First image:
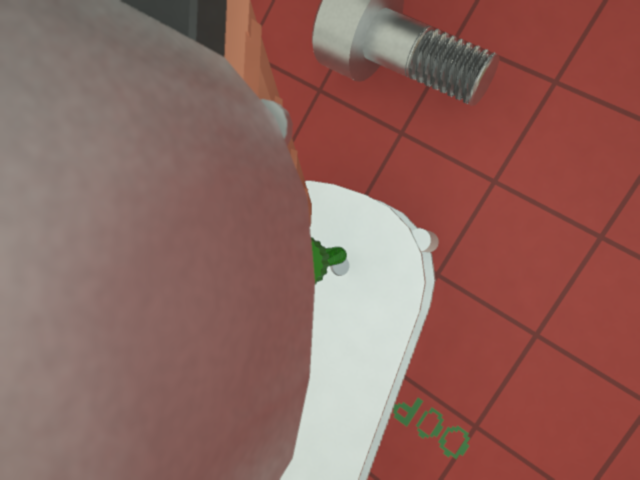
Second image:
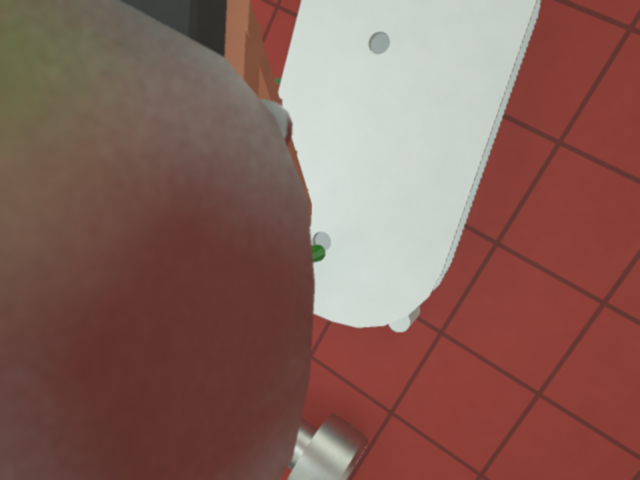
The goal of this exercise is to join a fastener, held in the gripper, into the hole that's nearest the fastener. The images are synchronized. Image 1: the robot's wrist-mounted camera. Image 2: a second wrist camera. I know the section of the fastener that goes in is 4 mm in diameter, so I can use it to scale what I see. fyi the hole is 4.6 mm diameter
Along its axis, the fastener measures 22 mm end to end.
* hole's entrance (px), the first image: (339, 265)
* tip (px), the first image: (338, 255)
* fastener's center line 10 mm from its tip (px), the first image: (322, 258)
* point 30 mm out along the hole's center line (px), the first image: (283, 267)
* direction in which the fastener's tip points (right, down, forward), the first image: [0.37, -0.04, 0.93]
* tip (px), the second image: (317, 252)
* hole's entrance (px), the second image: (321, 241)
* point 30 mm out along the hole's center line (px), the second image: (259, 260)
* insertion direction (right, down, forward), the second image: [0.38, -0.11, 0.92]
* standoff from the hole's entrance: 1.7 mm
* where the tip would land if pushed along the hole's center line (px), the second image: (320, 251)
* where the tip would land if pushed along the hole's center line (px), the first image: (341, 255)
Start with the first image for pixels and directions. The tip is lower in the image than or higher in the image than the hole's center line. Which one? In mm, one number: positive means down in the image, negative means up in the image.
-2.4
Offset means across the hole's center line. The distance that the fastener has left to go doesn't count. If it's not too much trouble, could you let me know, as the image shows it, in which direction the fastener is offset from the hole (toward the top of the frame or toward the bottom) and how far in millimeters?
Toward the top of the frame, 2.4 mm
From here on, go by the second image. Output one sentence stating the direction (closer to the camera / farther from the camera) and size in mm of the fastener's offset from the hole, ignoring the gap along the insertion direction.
The fastener is 1.0 mm farther from the camera.
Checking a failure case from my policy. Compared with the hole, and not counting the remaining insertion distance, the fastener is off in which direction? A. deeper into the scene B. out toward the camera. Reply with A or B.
A
